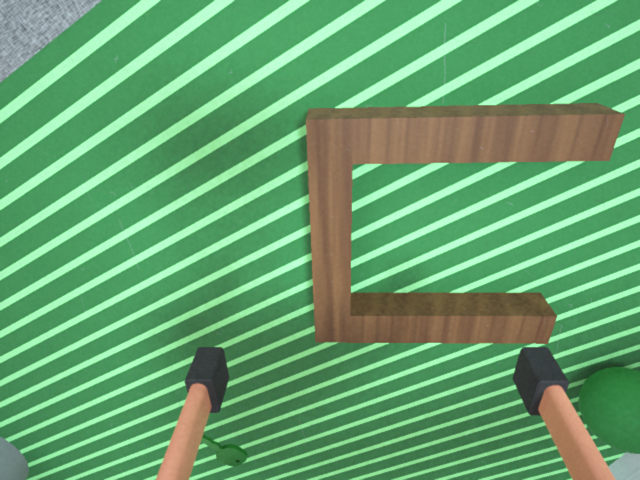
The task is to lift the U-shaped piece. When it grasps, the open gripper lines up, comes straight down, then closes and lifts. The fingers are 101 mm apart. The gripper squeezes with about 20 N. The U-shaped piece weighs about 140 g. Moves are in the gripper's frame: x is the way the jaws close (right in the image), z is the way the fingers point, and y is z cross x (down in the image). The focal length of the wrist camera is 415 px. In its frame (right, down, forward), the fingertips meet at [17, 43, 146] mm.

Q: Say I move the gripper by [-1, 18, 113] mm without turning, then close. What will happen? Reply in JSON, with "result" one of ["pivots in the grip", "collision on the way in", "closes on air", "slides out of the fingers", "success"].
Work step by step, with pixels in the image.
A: Open fingertips: [272, 244] and [438, 242]
Their height above the table: 15 mm
Way in: clear.
The fingers overlap it by 10 mm from their tips.
Width at the pads: 23 mm
Once gripped, the pads press on it head-on.
Weight: about 140 g
Center of mass: [412, 237], 50 mm horizontally from the middle of where it's gripped
The pads can hold that.
Answer: {"result": "success"}

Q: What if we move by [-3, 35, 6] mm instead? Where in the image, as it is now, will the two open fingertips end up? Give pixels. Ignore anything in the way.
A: [234, 413] and [484, 415]

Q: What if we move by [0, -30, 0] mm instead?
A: [213, 296] and [535, 294]

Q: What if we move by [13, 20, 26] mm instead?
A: [276, 350] and [513, 351]

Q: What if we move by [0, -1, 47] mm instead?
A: [250, 282] and [476, 280]
